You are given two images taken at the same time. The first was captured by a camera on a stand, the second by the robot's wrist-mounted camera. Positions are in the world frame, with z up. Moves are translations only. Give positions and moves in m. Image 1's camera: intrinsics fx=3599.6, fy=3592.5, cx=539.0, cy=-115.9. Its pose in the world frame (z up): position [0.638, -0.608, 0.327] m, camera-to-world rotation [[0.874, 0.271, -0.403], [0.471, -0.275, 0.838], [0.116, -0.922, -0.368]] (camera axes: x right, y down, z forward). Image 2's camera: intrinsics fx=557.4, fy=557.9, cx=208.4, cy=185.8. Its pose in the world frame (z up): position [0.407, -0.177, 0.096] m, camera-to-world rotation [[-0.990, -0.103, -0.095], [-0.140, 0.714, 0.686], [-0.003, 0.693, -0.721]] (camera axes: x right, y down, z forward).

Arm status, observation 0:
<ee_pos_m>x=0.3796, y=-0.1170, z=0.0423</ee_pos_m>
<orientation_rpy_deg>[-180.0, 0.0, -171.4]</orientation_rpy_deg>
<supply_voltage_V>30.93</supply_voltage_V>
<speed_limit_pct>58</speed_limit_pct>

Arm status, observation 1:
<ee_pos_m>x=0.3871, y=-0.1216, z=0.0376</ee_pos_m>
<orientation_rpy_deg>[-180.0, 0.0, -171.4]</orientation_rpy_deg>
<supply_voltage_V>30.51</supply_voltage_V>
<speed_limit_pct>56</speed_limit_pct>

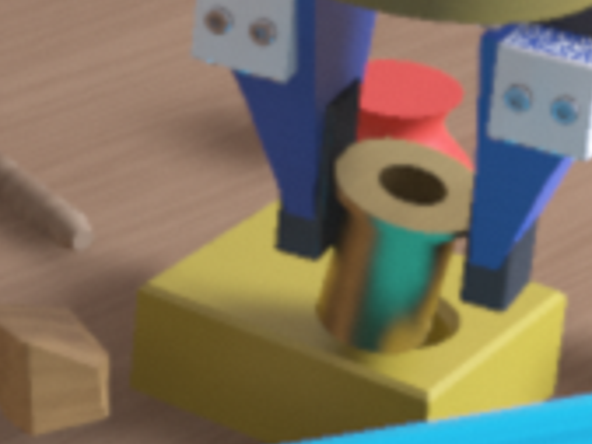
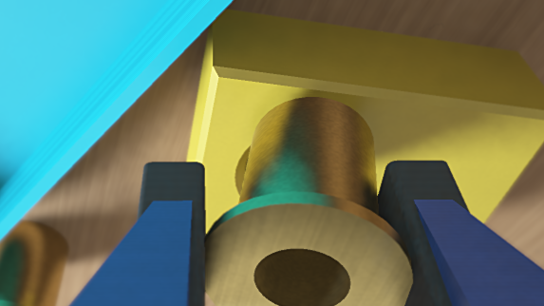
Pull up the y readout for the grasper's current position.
-0.1216 m
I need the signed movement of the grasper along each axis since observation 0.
x=0.0075, y=-0.0046, z=-0.0047
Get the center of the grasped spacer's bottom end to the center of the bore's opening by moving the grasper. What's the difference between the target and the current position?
x=-0.0012, y=0.0099, z=-0.0041
